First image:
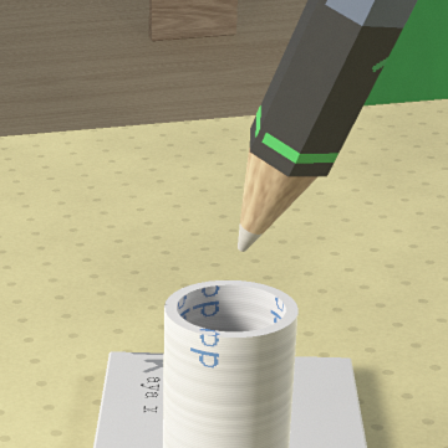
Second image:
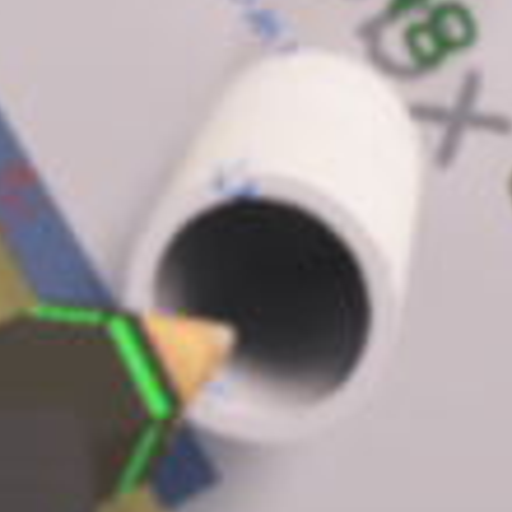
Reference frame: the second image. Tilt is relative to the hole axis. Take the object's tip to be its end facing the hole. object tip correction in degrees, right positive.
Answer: -23
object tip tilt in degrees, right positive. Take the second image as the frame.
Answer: 23
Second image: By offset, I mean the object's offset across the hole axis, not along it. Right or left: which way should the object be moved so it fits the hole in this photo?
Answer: right
